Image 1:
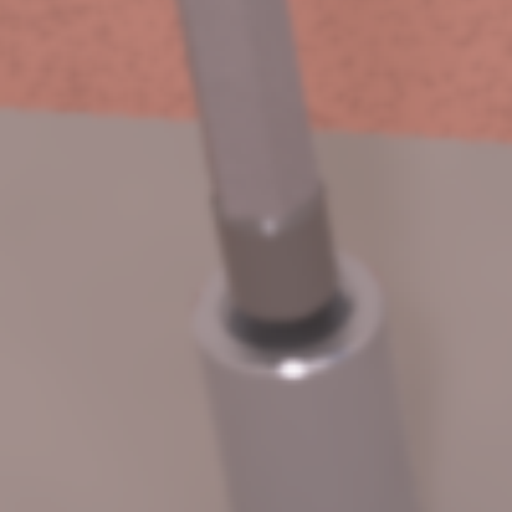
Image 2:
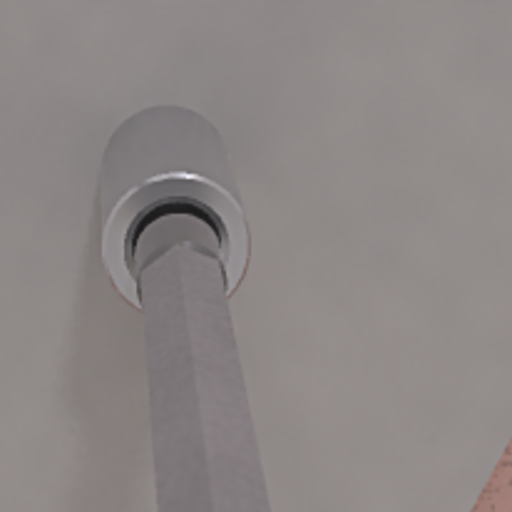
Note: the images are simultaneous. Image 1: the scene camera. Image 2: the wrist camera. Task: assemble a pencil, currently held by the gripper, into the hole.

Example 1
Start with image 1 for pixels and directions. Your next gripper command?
It's lined up and straight, so push it straight in.
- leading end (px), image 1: [285, 291]
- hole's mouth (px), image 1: [287, 304]
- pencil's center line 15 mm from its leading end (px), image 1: [259, 152]
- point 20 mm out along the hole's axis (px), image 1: [253, 119]
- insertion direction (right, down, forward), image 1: [0.00, 0.70, 0.72]
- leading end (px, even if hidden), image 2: [177, 253]
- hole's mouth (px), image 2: [176, 249]
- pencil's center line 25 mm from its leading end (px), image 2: [189, 336]
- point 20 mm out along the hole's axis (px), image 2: [185, 312]
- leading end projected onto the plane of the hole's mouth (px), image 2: [176, 249]
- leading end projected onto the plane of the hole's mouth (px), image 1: [287, 304]
